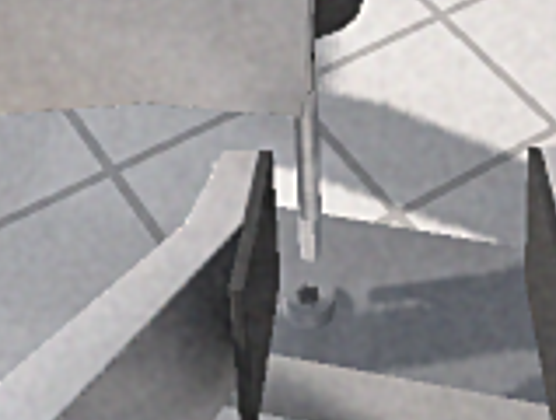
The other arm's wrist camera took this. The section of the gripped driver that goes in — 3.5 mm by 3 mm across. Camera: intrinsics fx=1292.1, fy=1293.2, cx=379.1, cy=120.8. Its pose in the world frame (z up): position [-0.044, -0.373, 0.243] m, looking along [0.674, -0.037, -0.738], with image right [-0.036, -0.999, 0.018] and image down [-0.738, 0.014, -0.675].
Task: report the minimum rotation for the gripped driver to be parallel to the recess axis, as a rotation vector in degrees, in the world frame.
[0, -2, 0]

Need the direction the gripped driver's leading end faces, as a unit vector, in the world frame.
[-0.03, 0.00, -1.00]

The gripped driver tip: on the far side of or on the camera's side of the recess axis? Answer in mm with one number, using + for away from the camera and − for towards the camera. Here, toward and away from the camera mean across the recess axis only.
+1

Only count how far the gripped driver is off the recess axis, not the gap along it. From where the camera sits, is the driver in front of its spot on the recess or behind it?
behind

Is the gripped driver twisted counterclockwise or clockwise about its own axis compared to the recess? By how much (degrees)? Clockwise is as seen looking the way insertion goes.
Hard to tell from this view: somewhere between 3° clockwise and 43° counterclockwise. A closer look or another angle would help.

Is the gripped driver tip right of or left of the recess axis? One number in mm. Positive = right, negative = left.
+1
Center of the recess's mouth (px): (309,293)
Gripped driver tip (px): (311,253)
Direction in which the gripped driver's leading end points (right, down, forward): [-0.02, 0.70, 0.72]

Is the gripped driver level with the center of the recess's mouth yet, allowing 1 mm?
No
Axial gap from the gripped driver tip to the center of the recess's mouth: 9 mm
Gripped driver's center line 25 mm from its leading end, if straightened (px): (307,148)
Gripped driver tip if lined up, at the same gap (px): (308,260)
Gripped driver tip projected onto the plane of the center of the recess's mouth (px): (312,286)
